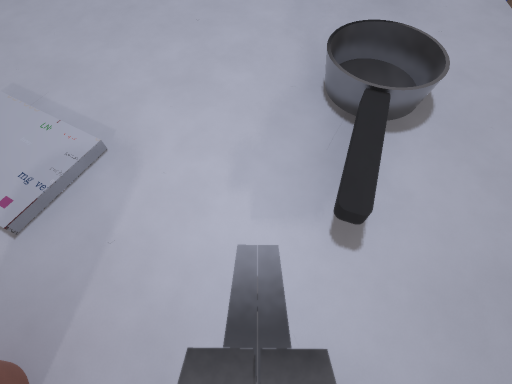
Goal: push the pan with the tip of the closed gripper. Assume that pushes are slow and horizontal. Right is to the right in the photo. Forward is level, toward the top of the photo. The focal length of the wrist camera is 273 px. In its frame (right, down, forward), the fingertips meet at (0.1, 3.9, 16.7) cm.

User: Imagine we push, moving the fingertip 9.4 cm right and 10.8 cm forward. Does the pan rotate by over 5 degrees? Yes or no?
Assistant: Yes

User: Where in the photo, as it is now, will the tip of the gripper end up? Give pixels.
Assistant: (372, 126)

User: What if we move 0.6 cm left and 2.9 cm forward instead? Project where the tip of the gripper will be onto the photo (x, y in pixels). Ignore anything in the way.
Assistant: (248, 213)
